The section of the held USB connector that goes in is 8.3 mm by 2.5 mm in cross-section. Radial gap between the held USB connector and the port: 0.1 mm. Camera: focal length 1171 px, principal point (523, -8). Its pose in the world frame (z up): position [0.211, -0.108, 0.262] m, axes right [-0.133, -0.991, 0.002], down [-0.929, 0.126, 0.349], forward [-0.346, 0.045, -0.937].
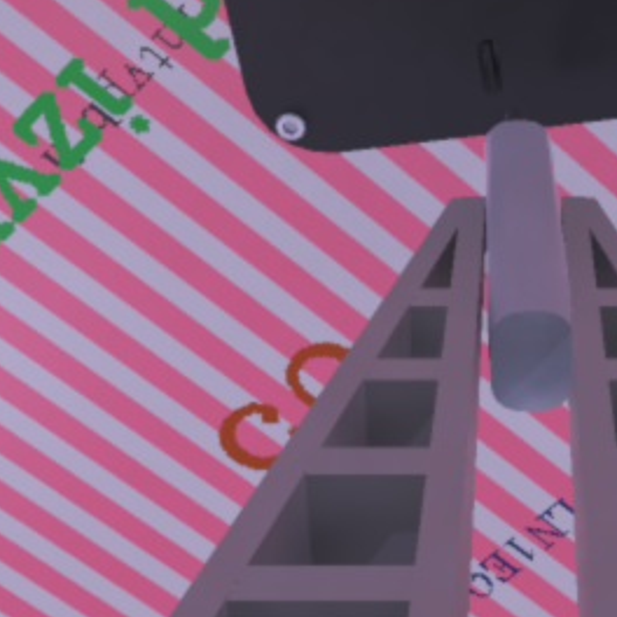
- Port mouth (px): (490, 67)
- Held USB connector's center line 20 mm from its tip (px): (521, 216)
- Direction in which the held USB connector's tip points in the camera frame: [-0.04, -0.33, 0.94]
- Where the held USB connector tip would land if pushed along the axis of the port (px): (516, 78)

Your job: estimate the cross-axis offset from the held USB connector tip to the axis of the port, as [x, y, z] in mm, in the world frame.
[2.1, 3.5, 0.0]

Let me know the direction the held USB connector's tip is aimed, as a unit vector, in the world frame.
[-0.01, 0.04, -1.00]

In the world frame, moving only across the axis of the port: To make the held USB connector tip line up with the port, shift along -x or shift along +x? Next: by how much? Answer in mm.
2 mm +x

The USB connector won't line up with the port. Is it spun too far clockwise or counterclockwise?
It's spun 8° too far clockwise.

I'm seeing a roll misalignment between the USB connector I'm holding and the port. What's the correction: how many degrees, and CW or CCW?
8° CCW

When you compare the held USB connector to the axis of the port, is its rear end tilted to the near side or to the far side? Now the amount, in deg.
1 degree to the near side

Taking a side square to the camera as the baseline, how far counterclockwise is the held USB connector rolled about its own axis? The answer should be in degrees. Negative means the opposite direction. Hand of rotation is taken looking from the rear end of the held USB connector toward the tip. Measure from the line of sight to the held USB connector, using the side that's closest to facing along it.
-3

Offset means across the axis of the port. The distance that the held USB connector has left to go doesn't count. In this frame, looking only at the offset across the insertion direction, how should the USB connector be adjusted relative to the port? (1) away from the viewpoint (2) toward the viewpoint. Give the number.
2

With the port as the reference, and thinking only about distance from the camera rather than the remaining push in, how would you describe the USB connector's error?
Further from the camera than the target

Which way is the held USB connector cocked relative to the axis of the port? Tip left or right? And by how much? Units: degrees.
2 degrees left

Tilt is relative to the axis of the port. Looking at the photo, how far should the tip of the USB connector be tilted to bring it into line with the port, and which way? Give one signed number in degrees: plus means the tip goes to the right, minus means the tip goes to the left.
2°

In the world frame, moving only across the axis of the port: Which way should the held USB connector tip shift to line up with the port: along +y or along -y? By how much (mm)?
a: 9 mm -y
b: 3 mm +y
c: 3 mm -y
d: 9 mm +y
b

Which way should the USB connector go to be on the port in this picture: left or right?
left

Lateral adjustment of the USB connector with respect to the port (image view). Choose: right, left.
Left
